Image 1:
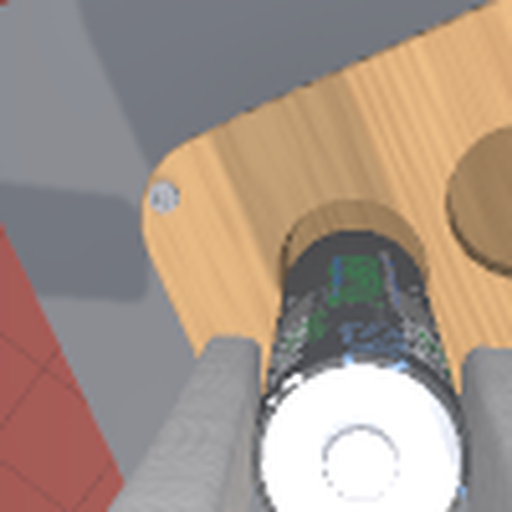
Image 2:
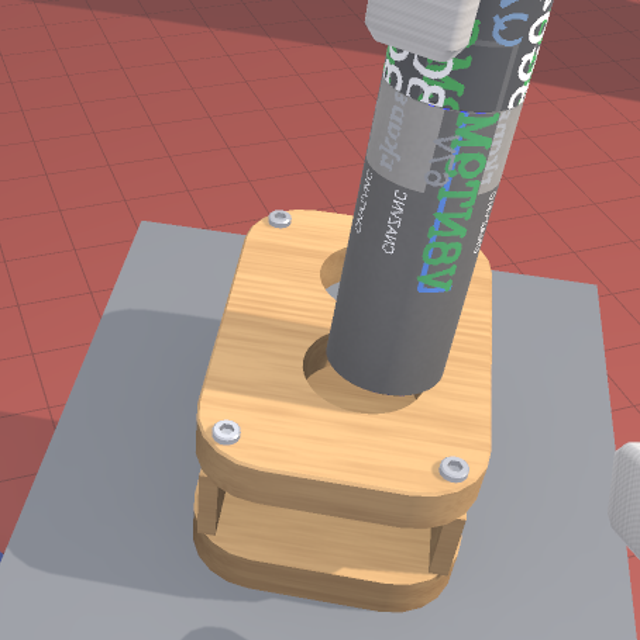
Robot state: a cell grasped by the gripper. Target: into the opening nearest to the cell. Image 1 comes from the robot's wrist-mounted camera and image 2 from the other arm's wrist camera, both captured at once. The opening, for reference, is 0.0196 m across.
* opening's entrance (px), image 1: x=352, y=273
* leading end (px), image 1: x=354, y=299
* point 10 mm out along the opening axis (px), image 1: x=342, y=290
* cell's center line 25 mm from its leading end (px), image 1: x=356, y=346
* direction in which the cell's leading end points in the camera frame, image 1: [0.06, -0.21, 0.98]
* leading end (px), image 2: x=384, y=360
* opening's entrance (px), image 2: x=364, y=369
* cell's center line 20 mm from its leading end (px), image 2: x=412, y=249
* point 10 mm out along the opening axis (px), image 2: x=373, y=321
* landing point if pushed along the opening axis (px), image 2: x=381, y=374
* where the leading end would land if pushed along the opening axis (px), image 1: x=357, y=294

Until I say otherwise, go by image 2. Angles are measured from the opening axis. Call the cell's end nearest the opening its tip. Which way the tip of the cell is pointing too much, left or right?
It points too much to the left.

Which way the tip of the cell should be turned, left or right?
It should be turned to the right.

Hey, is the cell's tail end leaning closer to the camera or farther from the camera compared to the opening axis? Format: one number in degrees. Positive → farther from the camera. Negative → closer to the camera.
7

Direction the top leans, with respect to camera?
Away from the camera.

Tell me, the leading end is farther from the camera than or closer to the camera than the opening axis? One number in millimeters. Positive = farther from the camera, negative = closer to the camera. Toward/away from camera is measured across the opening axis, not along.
-0.5

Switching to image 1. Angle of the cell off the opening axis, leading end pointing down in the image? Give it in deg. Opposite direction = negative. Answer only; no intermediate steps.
1

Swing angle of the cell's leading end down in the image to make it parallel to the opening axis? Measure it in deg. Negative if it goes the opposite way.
-1
